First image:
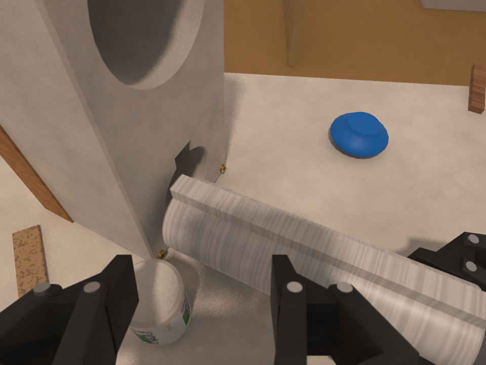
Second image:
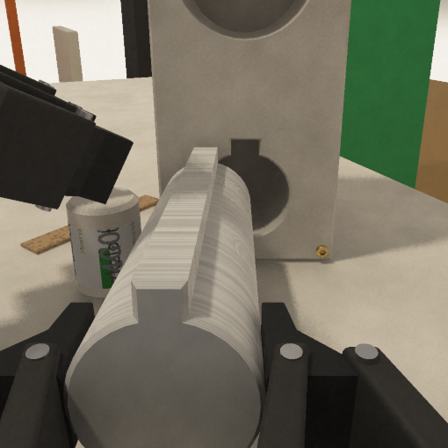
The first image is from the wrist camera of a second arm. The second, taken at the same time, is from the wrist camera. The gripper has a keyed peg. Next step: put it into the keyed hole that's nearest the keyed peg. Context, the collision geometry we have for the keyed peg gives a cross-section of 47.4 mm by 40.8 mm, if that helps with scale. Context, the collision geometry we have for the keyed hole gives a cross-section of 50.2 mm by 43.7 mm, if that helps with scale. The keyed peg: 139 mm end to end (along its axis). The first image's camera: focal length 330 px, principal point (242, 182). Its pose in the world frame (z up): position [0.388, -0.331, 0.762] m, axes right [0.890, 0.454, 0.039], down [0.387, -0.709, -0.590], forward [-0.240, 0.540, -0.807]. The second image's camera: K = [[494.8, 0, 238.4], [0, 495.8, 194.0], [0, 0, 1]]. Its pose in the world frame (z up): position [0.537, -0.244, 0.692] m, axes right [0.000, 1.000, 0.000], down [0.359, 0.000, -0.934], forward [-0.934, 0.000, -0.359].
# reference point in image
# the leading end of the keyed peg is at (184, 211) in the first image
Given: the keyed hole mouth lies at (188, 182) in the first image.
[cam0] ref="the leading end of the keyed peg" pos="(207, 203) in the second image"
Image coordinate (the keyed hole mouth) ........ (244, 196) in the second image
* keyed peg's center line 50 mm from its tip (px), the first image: (267, 247)
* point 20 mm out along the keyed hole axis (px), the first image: (218, 196)
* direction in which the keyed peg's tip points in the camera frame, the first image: [-0.89, -0.33, 0.31]
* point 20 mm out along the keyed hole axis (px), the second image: (245, 213)
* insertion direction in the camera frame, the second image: [0.00, -0.36, 0.93]
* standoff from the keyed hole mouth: 9 mm
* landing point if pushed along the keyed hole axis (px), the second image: (208, 196)
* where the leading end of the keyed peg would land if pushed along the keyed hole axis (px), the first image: (171, 205)
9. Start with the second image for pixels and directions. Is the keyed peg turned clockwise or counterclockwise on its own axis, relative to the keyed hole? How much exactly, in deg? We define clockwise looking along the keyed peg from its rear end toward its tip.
0 degrees
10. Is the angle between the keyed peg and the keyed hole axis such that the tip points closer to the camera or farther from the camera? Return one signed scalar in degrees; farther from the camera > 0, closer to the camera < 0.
5
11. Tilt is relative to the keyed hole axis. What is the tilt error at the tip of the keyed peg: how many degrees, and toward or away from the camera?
5° away from the camera
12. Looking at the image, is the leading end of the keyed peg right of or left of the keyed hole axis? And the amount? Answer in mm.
left, 18 mm
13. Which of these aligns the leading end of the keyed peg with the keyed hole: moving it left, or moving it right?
right
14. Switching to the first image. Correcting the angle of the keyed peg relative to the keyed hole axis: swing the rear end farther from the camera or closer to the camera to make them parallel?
farther
